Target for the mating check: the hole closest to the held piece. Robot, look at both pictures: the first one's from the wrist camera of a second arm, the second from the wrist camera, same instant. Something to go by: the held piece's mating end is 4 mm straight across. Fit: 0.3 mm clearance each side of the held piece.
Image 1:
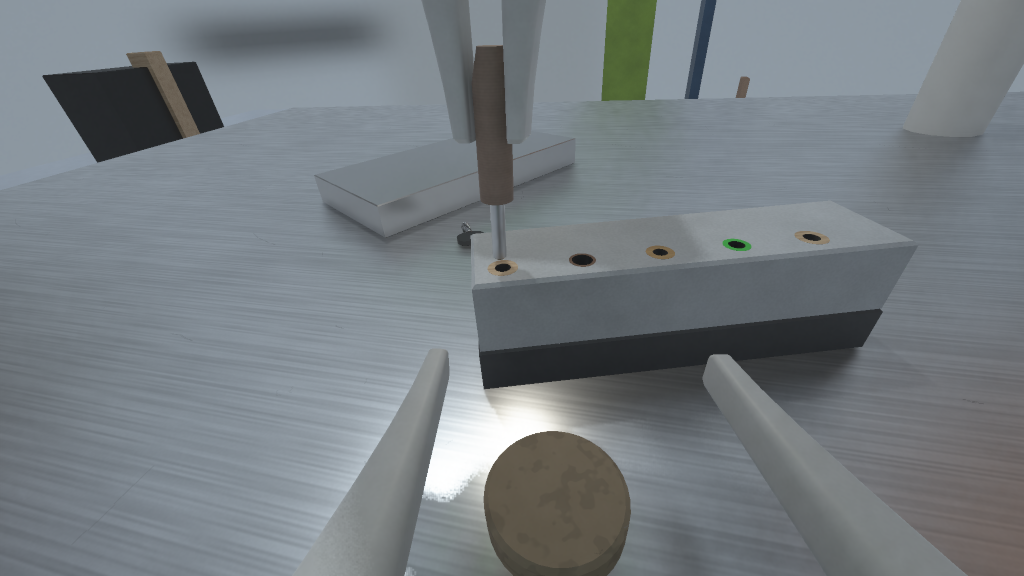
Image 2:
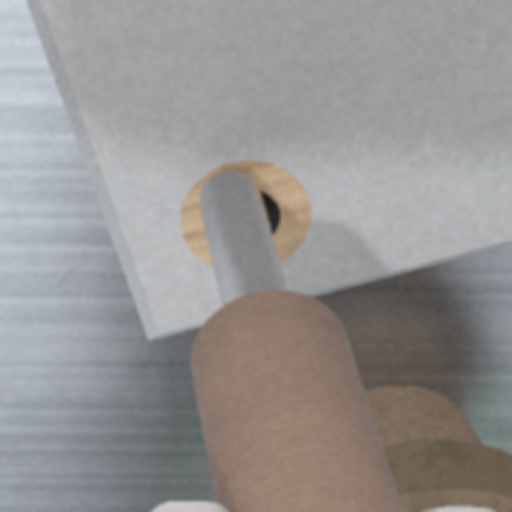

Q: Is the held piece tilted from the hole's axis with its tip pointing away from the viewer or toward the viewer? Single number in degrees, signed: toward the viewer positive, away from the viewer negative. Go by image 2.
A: +1
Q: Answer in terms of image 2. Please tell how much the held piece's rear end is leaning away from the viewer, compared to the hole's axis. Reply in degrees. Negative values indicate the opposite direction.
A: +1
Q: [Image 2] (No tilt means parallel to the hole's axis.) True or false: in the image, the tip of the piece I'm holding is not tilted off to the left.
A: False
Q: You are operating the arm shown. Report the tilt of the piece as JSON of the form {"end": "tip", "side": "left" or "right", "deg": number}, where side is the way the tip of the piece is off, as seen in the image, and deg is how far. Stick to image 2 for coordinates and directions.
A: {"end": "tip", "side": "left", "deg": 2}
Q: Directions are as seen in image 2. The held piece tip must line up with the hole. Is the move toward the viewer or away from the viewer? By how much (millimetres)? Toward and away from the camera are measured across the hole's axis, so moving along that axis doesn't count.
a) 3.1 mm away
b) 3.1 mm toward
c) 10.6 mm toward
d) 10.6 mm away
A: a
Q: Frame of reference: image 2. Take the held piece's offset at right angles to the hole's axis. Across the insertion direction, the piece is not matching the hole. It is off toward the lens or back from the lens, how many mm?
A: Toward the lens, 3.1 mm.
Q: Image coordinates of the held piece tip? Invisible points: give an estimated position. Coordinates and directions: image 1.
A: (499, 257)
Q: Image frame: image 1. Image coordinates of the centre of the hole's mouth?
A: (502, 267)
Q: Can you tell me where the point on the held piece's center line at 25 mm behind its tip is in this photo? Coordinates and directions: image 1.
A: (495, 172)
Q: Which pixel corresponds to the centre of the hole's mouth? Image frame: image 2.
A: (246, 217)
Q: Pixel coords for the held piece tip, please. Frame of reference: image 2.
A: (228, 193)
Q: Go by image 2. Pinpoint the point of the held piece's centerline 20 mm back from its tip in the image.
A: (274, 376)
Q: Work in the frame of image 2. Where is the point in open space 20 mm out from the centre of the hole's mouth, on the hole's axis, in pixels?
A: (282, 398)
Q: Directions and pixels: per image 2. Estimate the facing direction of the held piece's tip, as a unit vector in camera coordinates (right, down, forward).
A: [-0.03, -0.52, 0.85]
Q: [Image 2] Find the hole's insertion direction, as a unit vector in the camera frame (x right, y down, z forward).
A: [0.00, -0.52, 0.85]
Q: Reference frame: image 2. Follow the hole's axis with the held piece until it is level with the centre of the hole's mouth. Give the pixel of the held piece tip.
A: (226, 180)
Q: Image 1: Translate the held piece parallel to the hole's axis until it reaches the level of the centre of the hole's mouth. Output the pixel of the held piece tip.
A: (500, 262)
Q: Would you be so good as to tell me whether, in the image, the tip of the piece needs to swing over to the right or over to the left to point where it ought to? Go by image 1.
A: It needs to swing 2° over to the right.
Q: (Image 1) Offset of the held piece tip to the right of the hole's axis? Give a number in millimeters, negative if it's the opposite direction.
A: -0.6
